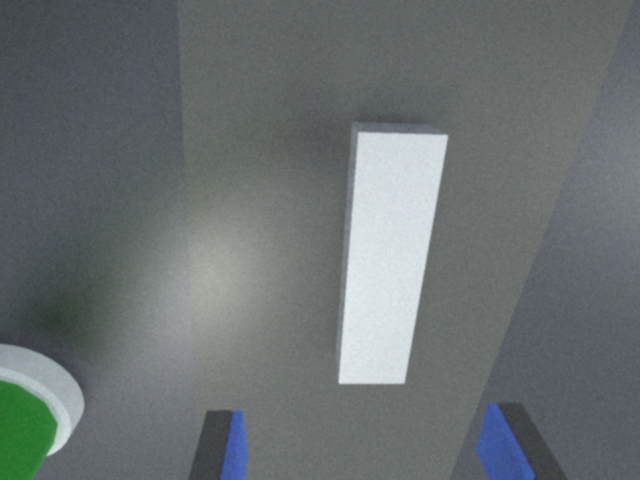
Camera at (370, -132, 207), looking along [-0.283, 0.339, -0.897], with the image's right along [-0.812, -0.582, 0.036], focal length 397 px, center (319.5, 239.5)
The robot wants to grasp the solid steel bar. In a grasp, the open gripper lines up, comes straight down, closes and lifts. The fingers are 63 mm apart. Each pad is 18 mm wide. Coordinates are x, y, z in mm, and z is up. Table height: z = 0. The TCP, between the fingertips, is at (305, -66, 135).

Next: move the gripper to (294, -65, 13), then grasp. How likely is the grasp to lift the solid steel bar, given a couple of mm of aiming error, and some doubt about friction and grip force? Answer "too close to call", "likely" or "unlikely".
unlikely

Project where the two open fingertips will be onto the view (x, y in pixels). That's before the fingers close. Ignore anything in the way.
(291, 247) and (405, 246)
